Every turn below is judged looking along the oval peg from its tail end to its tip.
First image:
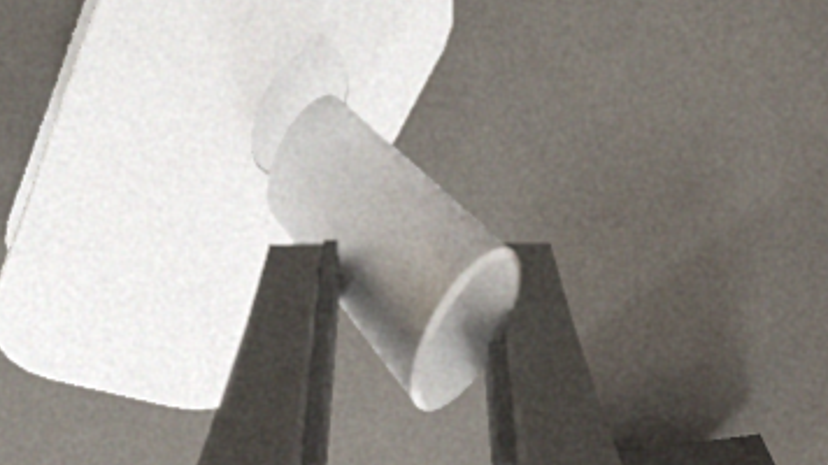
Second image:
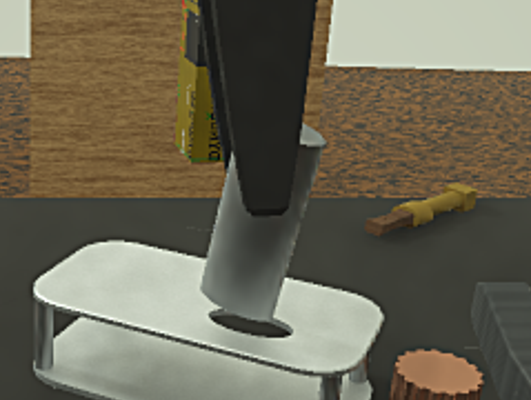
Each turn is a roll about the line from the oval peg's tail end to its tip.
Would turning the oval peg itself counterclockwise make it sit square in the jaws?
yes

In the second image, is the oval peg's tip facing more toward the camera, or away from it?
away

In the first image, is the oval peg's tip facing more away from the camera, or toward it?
away

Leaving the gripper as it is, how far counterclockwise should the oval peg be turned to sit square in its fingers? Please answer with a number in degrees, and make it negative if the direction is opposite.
28
